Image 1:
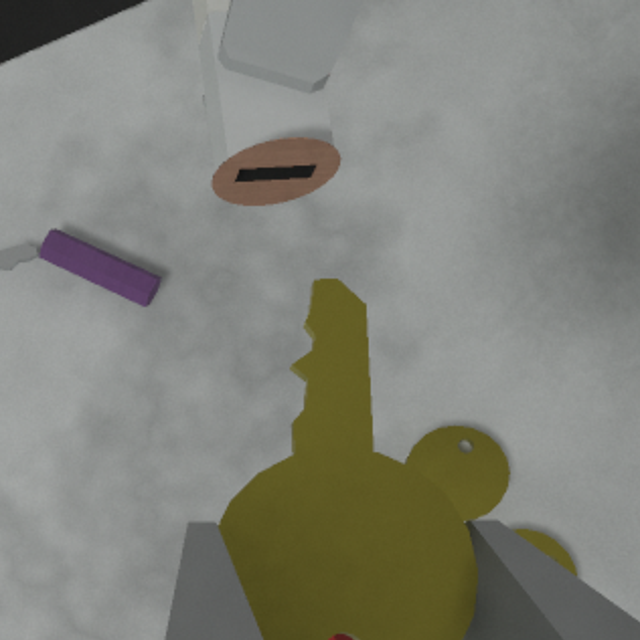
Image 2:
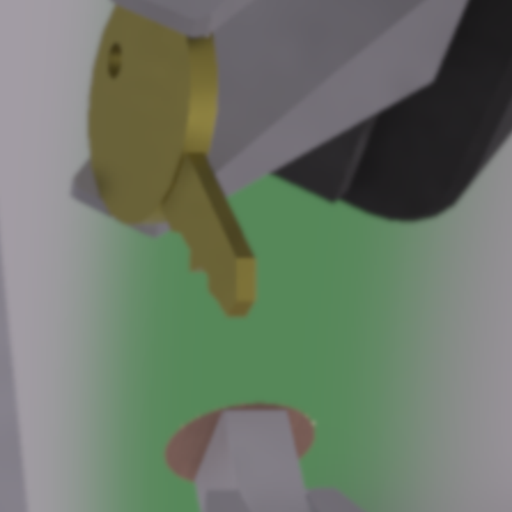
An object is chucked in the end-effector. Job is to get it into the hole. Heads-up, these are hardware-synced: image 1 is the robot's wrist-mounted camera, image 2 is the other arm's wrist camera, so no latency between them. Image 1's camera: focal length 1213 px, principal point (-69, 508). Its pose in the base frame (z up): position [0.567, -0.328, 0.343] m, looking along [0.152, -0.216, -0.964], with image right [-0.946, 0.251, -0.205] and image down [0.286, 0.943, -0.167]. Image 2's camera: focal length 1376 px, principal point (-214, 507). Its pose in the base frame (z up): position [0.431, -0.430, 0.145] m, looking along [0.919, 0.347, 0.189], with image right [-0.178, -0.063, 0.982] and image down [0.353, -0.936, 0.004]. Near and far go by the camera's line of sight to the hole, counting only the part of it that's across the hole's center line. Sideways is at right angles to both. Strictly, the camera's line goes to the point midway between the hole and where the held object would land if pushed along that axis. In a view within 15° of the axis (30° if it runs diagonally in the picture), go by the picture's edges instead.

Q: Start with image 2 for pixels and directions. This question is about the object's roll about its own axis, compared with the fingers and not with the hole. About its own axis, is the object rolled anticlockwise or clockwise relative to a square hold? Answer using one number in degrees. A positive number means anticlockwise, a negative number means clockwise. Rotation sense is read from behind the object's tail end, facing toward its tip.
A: 9
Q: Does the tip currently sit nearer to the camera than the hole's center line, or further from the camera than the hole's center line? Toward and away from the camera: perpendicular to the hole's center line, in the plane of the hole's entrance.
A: nearer
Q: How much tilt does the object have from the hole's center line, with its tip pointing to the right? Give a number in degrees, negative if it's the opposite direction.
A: 9
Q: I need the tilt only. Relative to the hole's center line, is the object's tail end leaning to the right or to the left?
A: left
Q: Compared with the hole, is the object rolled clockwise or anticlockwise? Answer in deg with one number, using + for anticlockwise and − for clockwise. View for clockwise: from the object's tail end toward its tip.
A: 9
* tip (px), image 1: (324, 281)
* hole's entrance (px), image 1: (275, 173)
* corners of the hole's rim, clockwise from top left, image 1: (239, 168), (317, 164), (310, 177), (234, 181)
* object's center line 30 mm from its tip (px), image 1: (337, 565)
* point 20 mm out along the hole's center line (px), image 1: (300, 339)
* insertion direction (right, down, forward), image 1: [-0.05, -0.96, 0.28]
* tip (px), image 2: (241, 309)
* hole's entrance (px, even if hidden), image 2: (238, 446)
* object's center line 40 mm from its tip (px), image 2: (124, 55)
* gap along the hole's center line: 14.4 mm
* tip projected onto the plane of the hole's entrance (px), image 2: (267, 429)
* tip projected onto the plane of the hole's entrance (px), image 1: (305, 161)
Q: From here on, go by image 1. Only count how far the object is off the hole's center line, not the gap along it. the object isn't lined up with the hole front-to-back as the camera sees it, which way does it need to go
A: back, away from the camera
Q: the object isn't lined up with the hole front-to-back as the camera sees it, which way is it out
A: forward, toward the camera
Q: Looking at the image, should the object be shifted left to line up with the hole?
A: Yes
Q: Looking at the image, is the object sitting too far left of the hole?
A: No
